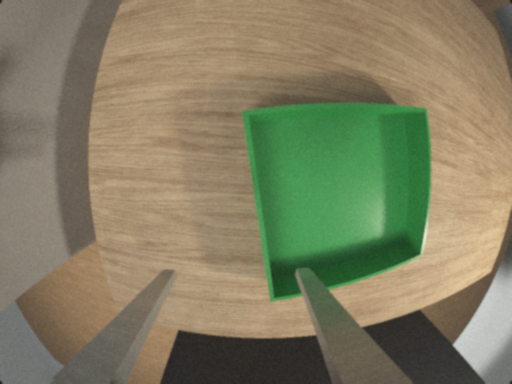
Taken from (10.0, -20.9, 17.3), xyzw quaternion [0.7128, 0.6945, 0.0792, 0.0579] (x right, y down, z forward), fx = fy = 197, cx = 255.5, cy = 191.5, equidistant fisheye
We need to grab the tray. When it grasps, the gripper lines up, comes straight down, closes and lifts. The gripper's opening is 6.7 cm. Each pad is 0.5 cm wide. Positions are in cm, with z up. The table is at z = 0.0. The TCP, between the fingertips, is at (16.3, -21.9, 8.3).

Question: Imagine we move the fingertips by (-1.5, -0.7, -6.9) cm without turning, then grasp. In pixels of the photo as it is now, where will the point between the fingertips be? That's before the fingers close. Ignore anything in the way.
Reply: (231, 212)

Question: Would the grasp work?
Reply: Yes

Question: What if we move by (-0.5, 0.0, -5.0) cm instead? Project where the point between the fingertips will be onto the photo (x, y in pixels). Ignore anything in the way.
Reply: (238, 232)

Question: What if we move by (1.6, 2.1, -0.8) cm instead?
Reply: (271, 286)

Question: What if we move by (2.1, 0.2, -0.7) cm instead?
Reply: (240, 295)

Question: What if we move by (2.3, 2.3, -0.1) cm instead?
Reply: (276, 302)

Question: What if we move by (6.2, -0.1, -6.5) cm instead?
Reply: (242, 288)

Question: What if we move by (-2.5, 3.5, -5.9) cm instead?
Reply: (282, 202)

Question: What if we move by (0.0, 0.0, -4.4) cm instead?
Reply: (238, 241)

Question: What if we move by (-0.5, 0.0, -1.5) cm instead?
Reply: (235, 253)
